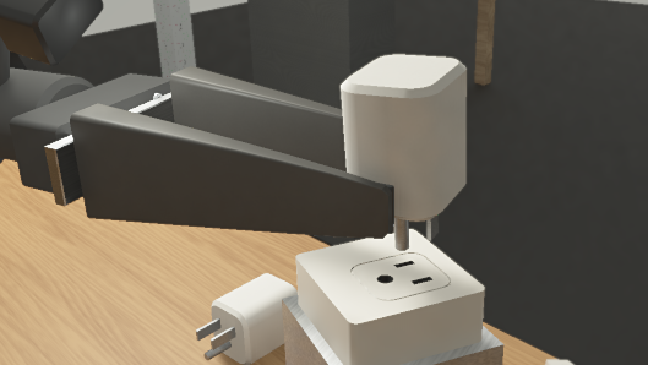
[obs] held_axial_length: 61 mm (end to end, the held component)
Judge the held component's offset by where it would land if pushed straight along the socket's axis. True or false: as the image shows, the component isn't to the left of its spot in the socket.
True
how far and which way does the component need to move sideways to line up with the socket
3.1 mm left
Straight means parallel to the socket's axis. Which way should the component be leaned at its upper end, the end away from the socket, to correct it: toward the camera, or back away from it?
Back away from it
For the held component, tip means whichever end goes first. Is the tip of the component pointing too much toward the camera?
No
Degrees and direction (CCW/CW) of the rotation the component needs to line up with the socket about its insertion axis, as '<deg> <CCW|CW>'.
37 CW
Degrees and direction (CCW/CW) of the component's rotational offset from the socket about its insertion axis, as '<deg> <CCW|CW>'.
37 CCW
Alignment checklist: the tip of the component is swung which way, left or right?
right
